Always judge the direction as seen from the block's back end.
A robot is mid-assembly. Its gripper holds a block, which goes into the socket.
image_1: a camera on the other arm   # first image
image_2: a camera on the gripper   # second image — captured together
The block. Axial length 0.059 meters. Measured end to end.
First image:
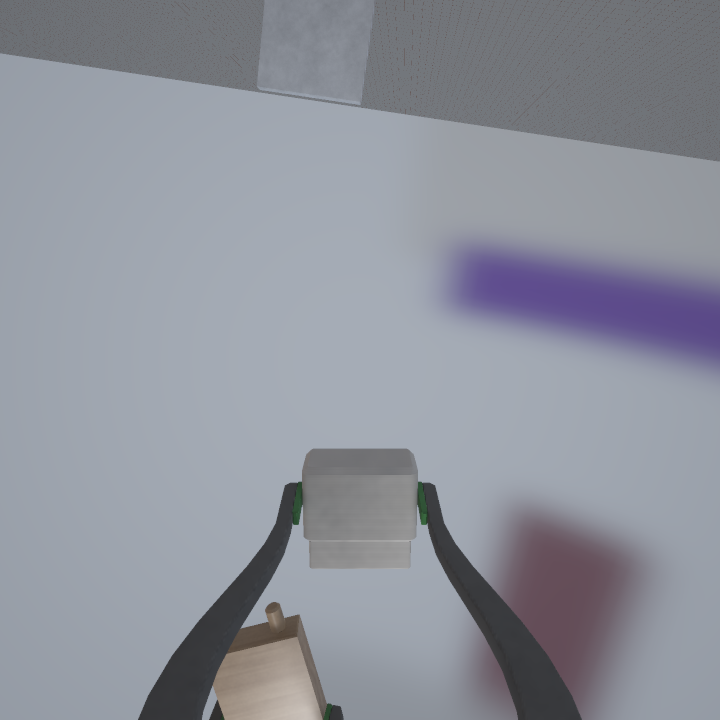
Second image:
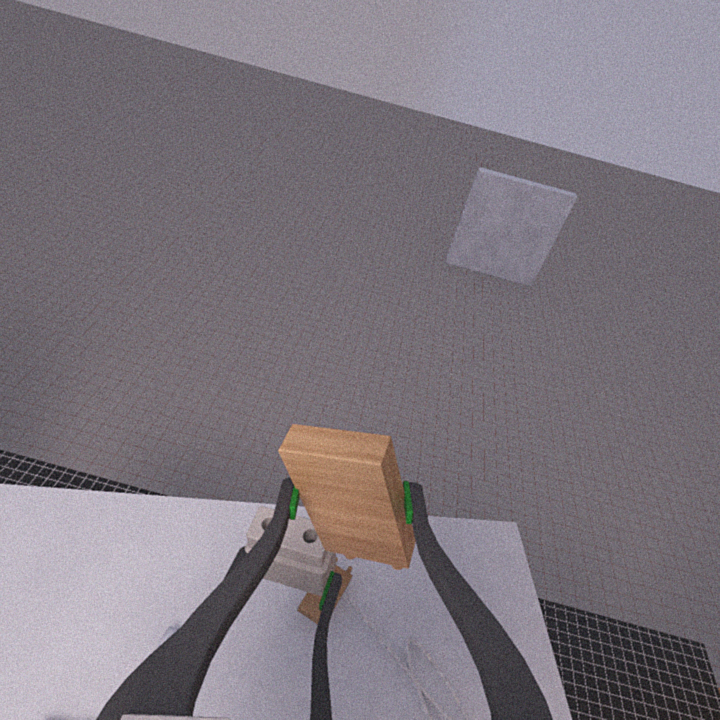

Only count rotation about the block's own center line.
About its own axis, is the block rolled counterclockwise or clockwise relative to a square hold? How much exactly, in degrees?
17 degrees clockwise

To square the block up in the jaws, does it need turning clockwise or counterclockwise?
counterclockwise
